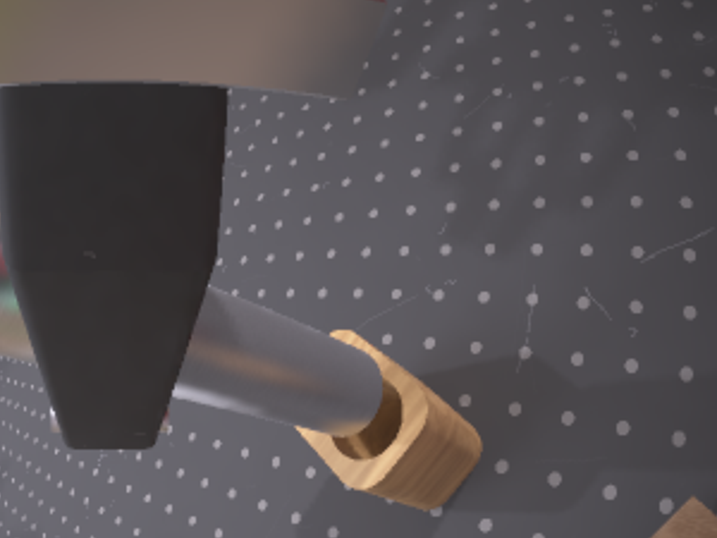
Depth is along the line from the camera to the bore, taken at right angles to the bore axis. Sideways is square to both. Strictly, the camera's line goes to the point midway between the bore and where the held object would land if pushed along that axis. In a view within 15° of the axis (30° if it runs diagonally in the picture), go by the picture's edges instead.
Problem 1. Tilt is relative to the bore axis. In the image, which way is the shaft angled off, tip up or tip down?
Tip up

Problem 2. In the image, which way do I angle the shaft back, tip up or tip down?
Tip down

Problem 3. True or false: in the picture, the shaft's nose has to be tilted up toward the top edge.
False

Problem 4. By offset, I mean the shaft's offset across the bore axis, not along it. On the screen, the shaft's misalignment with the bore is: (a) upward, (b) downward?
(a) upward

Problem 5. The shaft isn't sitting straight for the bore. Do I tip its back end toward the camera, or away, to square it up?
Toward

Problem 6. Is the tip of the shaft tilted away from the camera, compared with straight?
No
